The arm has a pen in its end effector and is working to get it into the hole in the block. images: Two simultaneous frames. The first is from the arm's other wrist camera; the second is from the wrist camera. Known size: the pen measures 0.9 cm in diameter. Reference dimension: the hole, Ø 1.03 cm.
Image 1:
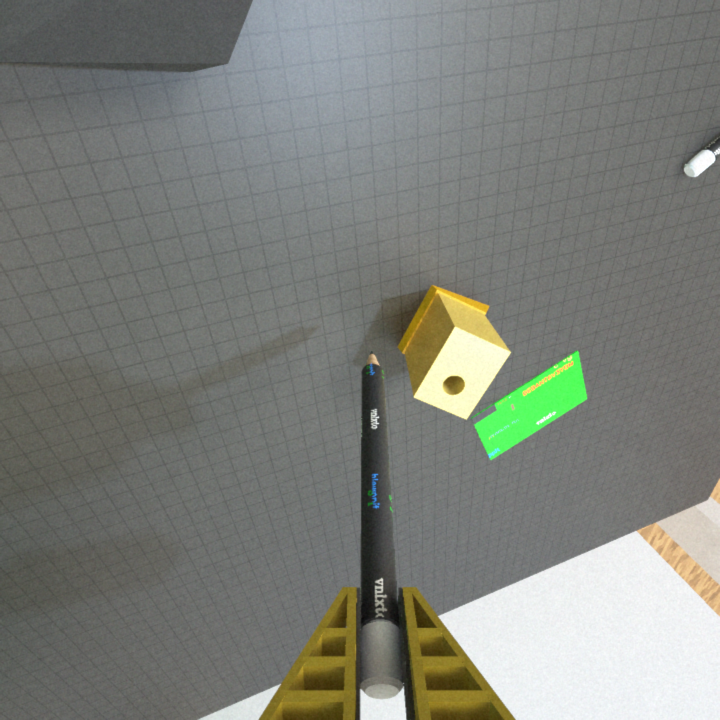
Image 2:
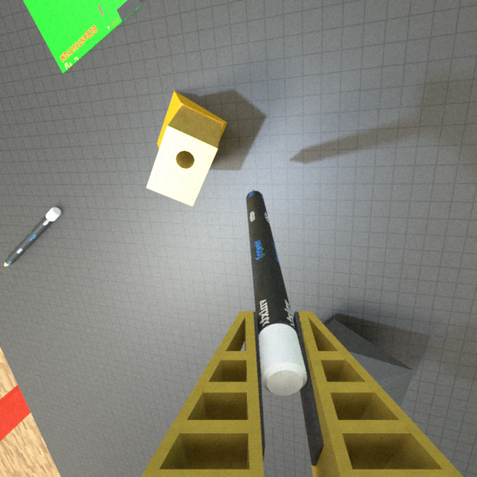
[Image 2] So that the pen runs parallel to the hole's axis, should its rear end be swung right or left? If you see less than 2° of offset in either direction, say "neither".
neither

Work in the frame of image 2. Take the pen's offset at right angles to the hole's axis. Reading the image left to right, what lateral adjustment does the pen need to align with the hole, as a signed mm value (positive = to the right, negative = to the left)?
-39.3 mm

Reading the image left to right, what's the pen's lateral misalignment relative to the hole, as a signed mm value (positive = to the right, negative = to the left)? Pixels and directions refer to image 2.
+39.3 mm

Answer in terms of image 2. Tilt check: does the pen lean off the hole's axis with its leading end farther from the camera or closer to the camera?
Farther

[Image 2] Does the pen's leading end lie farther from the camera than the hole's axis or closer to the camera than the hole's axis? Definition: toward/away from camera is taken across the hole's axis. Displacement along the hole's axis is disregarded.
Farther
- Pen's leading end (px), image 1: [371, 351]
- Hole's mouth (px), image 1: [453, 385]
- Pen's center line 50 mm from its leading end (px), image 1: [374, 429]
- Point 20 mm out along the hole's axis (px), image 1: [462, 408]
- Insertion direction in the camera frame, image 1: [0.00, -0.42, 0.91]
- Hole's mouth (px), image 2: [185, 159]
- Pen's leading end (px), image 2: [253, 190]
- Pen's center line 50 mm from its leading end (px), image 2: [258, 224]
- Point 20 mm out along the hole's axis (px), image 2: [179, 174]
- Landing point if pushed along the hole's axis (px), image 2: [253, 189]
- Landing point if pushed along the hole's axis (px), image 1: [371, 350]
